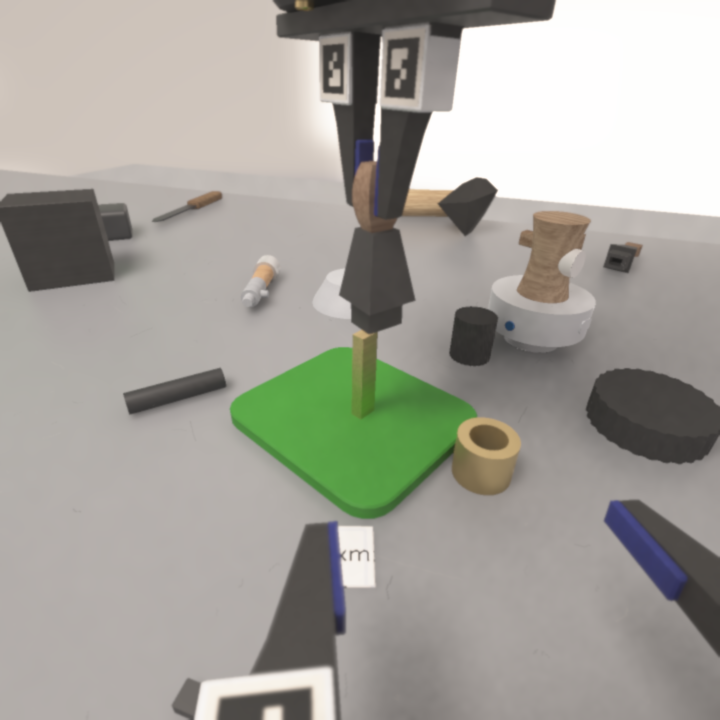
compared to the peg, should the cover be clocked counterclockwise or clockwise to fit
counterclockwise

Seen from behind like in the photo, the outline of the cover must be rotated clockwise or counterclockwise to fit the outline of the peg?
counterclockwise

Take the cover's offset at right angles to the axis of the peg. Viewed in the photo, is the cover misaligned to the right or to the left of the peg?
Right

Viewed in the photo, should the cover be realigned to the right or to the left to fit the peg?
Left

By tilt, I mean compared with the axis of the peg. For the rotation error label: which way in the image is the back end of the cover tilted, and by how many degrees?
Left, 1.9°

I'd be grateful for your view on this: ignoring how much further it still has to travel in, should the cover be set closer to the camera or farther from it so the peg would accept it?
farther
